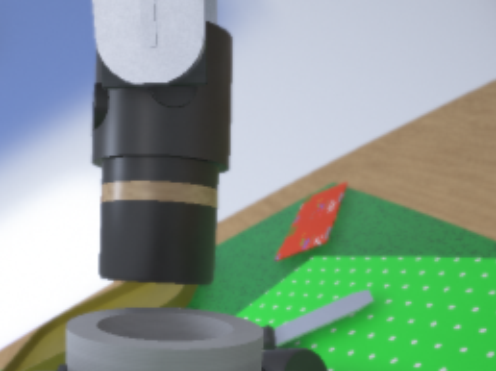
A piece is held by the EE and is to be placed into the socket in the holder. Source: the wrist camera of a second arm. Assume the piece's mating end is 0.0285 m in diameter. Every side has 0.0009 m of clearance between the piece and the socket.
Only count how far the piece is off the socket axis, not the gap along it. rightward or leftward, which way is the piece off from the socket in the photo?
leftward

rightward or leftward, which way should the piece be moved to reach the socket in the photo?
rightward

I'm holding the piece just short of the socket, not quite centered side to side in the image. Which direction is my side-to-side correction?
Rightward.

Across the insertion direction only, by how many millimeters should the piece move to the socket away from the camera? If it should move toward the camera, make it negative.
-17.7 mm

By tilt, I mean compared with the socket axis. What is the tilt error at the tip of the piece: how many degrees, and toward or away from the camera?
7° toward the camera

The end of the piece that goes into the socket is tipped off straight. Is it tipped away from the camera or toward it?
toward
